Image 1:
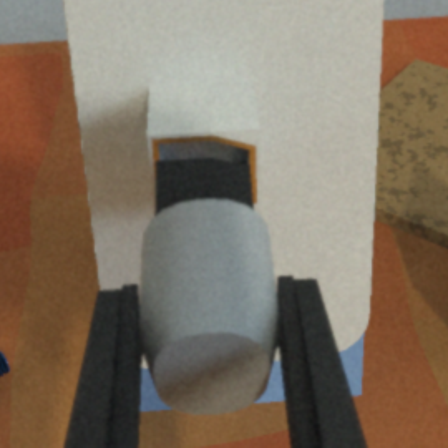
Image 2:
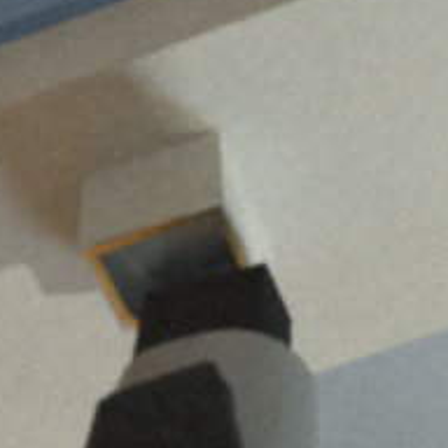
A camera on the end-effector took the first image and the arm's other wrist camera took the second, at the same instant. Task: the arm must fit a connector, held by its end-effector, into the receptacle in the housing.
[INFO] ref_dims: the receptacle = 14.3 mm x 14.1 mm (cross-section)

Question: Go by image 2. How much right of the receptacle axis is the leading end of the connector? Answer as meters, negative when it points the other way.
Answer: 0.0051

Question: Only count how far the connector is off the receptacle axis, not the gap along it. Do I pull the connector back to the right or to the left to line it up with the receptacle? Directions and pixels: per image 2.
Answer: left

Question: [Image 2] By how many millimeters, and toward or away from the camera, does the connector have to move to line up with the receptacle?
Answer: 2.1 mm away from the camera.

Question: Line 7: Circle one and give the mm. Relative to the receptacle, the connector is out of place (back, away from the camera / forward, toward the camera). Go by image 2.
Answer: Forward, toward the camera, 2.1 mm

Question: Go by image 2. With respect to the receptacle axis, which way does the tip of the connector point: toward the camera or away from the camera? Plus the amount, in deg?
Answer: Toward, 2 deg

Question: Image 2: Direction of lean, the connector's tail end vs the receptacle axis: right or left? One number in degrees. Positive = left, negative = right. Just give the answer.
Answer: 7

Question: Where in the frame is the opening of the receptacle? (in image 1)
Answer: [205, 177]

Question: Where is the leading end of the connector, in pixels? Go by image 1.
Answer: [204, 190]

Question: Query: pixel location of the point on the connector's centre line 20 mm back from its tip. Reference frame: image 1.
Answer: [208, 297]

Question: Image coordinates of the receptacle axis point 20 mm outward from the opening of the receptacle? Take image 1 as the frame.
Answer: [209, 261]

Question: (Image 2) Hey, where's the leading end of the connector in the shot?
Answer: [228, 323]

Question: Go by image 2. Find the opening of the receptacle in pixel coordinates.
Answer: [180, 283]

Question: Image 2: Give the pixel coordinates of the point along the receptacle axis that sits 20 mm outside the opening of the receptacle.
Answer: [181, 399]

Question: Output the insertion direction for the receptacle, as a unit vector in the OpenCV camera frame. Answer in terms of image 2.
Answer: [-0.08, -0.48, 0.88]

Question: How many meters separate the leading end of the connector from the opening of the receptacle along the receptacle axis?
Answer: 0.0107 m

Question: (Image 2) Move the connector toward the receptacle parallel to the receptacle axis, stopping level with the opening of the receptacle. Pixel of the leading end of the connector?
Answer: [224, 265]

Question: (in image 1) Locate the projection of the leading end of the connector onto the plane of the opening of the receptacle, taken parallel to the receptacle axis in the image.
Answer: [202, 149]

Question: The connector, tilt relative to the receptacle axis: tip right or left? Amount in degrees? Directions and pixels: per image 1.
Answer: 0 deg
